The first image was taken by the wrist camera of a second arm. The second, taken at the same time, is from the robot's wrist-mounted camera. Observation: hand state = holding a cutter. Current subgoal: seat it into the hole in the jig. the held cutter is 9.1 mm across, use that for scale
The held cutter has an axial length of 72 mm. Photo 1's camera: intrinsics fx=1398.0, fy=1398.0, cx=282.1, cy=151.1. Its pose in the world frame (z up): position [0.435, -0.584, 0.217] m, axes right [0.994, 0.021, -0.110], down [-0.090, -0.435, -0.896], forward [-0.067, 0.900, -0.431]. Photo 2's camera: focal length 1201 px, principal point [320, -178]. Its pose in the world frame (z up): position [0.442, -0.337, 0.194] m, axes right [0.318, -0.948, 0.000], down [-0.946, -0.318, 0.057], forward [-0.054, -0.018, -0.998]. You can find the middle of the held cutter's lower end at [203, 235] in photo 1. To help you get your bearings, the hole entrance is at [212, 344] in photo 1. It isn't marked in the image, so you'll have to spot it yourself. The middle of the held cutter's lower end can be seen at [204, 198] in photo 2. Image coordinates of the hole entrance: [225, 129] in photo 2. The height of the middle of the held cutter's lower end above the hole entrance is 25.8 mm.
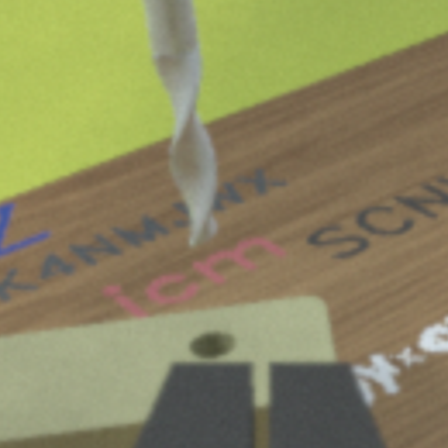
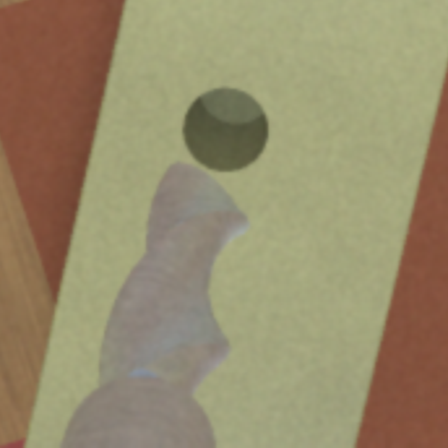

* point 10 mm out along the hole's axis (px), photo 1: [206, 303]
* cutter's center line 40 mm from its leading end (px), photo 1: [175, 49]
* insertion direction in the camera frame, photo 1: [0.11, 0.90, 0.43]
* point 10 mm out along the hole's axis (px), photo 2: [218, 159]
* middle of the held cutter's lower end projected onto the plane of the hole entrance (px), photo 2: [226, 115]
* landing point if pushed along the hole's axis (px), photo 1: [220, 343]
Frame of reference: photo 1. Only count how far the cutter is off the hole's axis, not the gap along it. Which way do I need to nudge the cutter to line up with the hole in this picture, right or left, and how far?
Left, 2 mm
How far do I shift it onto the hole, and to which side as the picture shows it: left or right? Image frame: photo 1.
2 mm to the left
